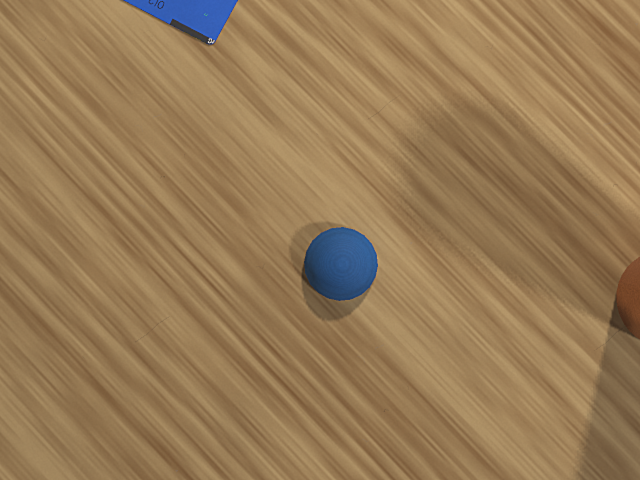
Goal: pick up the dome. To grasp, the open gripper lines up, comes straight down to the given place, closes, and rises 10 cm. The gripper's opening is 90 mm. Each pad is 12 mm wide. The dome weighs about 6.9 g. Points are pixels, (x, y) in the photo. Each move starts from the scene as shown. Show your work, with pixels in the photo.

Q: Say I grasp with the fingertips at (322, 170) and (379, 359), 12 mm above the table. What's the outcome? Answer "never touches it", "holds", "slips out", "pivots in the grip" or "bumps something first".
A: Way in: clear.
The fingers overlap it by 6 mm from their tips.
They meet a corner or a slope.
That's too steep for friction to hold.
Answer: slips out

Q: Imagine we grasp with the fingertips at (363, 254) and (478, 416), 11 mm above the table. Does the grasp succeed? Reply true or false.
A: Way in: a finger hits the dome at (351, 258).
Answer: false
